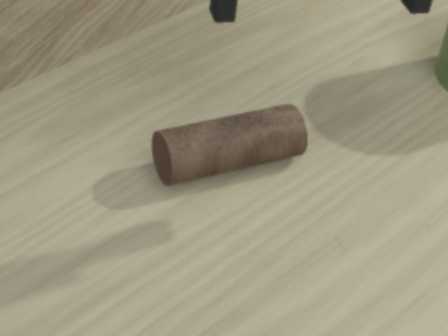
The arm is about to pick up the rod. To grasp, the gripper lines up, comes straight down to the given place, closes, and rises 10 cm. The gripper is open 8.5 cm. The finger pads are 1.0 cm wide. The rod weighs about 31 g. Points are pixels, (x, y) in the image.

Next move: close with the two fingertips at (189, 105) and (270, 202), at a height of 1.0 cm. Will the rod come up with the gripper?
Yes
